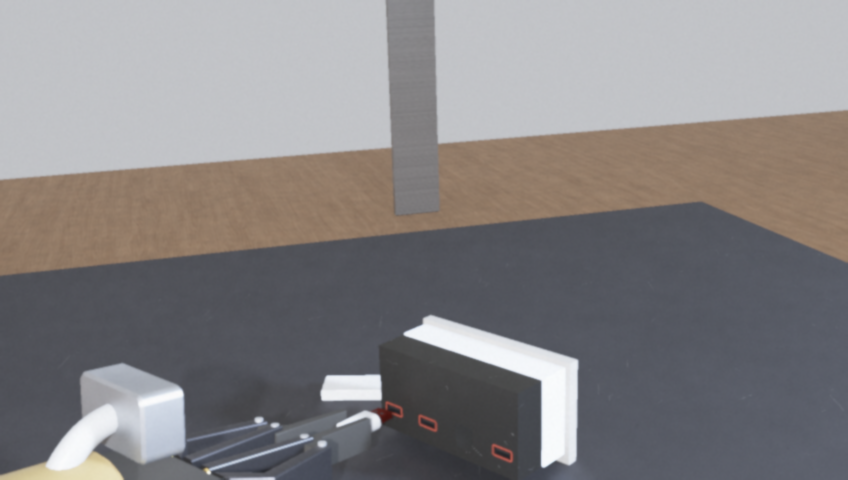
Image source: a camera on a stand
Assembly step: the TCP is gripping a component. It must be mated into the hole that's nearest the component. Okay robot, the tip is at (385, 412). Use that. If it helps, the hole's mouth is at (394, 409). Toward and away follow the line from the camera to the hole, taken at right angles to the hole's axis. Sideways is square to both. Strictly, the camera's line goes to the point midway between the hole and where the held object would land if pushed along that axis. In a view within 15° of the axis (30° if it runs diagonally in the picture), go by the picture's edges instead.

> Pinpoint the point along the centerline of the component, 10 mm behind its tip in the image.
(374, 418)
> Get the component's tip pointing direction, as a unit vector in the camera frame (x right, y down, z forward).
[0.68, -0.23, 0.70]
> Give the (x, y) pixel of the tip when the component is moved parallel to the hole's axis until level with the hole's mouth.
(394, 408)
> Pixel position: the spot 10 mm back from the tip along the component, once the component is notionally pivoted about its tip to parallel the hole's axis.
(374, 418)
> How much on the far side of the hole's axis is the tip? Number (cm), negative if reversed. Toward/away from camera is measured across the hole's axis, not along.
-0.12
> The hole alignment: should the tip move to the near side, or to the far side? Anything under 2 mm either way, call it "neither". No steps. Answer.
neither
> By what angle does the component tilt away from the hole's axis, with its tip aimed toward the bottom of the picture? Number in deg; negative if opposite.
0
